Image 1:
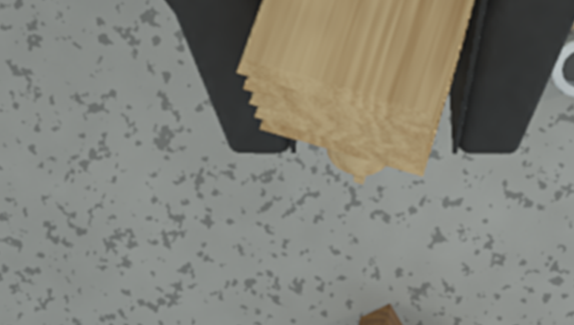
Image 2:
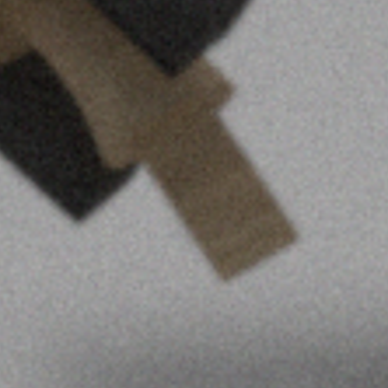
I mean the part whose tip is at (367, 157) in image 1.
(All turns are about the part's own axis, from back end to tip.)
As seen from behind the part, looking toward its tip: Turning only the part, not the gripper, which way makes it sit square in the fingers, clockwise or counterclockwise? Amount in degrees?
counterclockwise, 17 deg
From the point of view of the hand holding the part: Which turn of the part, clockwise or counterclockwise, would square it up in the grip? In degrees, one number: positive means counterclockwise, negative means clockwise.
17
